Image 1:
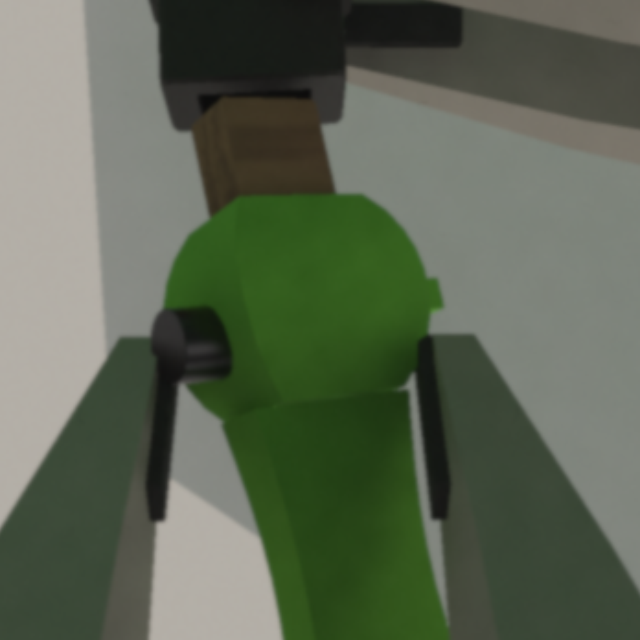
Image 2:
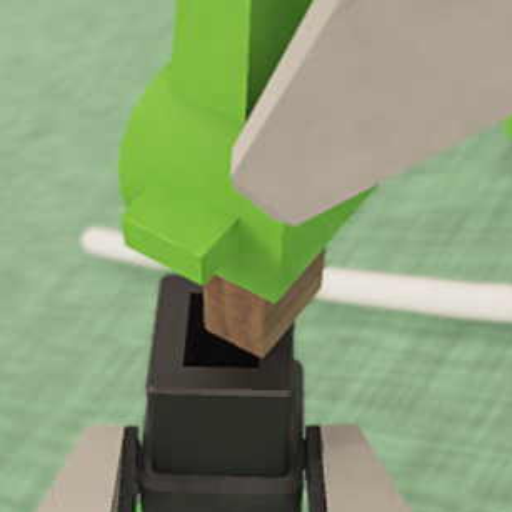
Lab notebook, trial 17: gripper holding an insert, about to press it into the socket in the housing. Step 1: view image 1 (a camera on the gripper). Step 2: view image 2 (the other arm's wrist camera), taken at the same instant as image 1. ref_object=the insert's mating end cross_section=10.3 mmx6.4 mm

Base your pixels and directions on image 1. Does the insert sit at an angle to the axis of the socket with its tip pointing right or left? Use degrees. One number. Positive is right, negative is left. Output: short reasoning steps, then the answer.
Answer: Tip at (252, 111)
30 mm back along its center line: (319, 419)
If it were straight, that would be at (267, 426)
The difference has a component of 52.3 px right
At about 10.92 px/mm, that's 52.3 / 10.92 = 4.8 mm
Its rear end leans asin(4.8 / 30) = 9° that way, so its tip points left
Answer: -9
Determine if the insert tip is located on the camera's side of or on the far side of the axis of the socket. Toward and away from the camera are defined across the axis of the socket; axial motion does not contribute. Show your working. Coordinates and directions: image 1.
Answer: Image 1: tip at (252, 111), socket at (255, 105)
Image 2: tip at (264, 310), socket at (223, 329)
Let g be the gap along the axis, d the offset away from image 1's camera, and s the offset to the right in image 1
s ≈ -0.3 mm
In image 1 it looks 0.6 mm out along the axis: 0.93 g + 0.36 d = 0.6
In image 2 it looks 3.9 mm across the axis (right is positive): -1.0 d - 0.07 s = 3.9
Solving: g = 2.1 mm, d = -3.9 mm
Answer: Camera's side
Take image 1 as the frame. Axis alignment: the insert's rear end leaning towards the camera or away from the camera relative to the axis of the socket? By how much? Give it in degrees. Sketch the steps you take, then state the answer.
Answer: If it were straight, the insert would be seen about 69° from end-on
It's seen about 69° from end-on
Its rear end leans 69 - 69 = 0°
Answer: 0°
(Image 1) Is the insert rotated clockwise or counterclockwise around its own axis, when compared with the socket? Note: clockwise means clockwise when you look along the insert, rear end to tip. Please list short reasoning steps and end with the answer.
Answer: Across its tip, its midline runs from (207, 111) to (295, 112)
Matched to the socket, that would run from (202, 122) to (303, 101)
So it's rolled about 32° clockwise
Answer: Clockwise
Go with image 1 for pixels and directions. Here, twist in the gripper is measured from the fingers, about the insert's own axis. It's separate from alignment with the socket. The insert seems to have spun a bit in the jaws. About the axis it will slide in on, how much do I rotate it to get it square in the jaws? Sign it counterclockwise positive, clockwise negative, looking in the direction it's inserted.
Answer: 32°
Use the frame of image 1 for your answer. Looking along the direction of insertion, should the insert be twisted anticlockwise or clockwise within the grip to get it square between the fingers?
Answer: anticlockwise
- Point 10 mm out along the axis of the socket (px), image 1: (260, 203)
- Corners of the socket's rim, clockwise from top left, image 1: (196, 94), (311, 88), (311, 115), (202, 120)
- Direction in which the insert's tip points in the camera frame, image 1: [-0.21, -0.97, 0.15]
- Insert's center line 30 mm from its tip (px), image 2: (273, 26)
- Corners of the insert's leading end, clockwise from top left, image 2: (265, 265), (319, 291), (262, 358), (208, 330)
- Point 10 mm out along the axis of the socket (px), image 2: (222, 241)
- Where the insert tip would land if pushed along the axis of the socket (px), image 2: (263, 328)
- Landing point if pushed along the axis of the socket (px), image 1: (251, 90)
